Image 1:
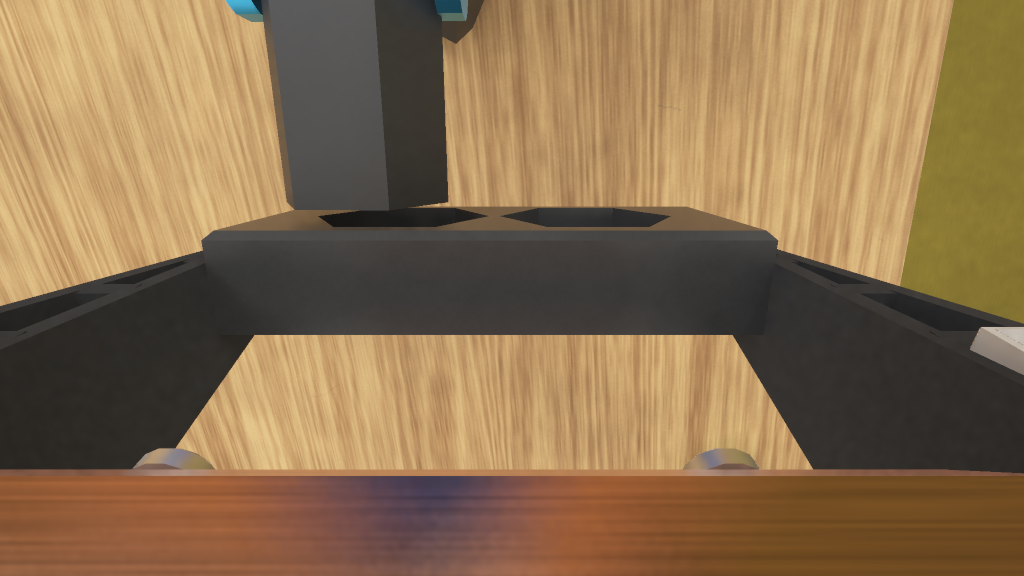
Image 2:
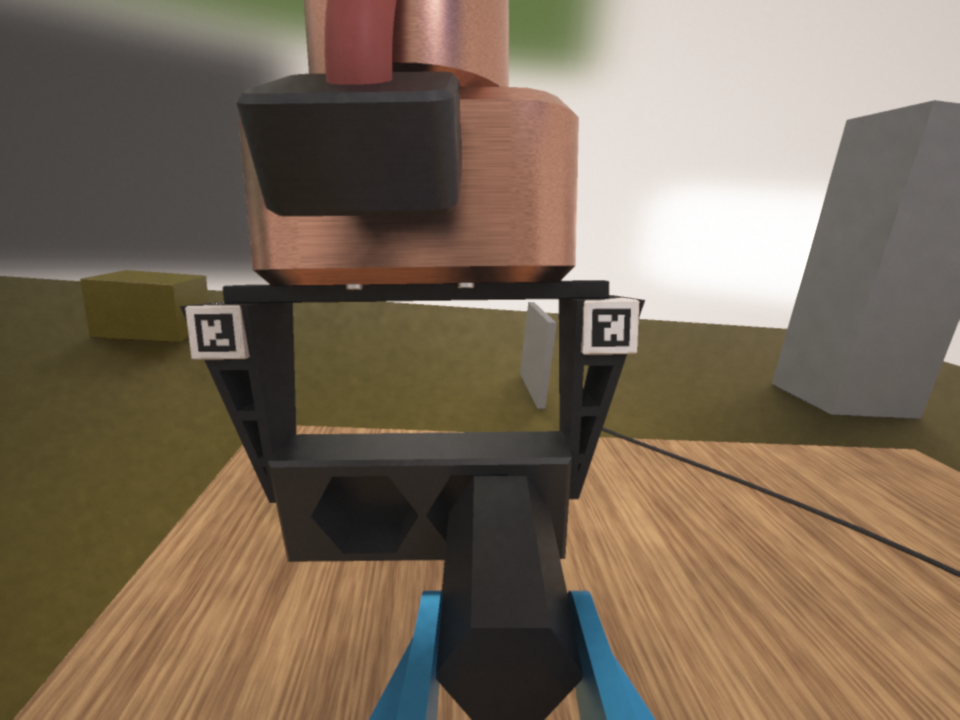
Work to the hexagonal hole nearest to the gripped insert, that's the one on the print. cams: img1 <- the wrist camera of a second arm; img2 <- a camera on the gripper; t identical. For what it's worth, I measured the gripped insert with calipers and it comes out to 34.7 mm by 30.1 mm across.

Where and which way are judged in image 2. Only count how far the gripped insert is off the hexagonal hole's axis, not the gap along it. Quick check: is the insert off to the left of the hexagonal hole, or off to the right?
It's off to the right.

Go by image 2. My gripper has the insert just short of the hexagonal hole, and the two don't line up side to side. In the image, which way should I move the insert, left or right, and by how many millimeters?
Left, 6.8 mm

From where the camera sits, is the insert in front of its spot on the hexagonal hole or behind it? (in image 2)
in front

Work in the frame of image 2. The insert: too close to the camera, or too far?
Too close

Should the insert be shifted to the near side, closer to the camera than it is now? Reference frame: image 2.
No
